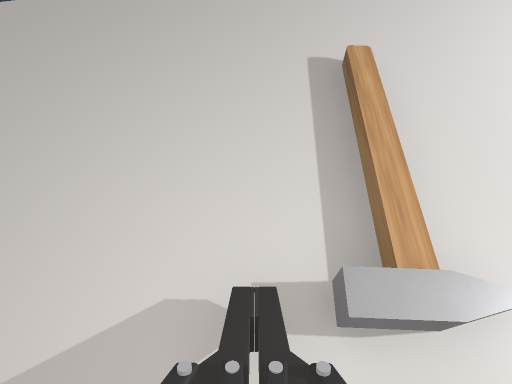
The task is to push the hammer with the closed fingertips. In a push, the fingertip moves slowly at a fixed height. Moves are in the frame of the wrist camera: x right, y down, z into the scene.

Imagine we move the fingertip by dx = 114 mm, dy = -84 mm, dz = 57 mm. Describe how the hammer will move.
It slides, and turns clockwise by about 35° (seen from above).
